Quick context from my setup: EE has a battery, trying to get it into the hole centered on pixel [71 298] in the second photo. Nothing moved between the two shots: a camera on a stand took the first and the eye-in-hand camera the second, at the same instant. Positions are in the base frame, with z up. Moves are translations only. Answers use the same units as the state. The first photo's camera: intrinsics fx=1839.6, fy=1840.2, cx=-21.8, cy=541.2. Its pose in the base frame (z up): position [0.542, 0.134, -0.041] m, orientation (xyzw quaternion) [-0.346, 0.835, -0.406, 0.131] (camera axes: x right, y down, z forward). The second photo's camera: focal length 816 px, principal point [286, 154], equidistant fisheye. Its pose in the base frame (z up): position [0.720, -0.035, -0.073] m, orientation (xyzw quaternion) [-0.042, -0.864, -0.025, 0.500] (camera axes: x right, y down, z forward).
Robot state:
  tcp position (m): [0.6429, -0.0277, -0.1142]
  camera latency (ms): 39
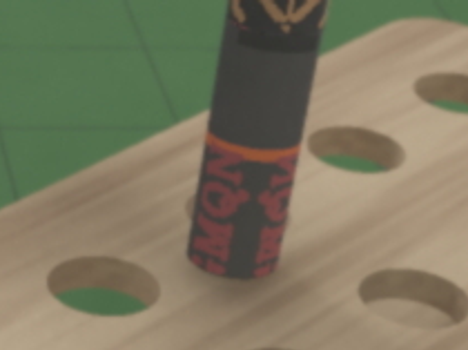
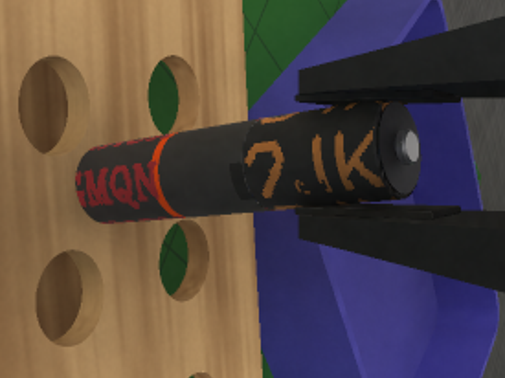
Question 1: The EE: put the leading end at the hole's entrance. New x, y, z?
[0.6500, -0.0136, -0.1150]
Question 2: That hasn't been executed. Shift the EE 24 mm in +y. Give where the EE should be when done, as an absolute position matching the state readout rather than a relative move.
[0.6429, -0.0037, -0.1142]
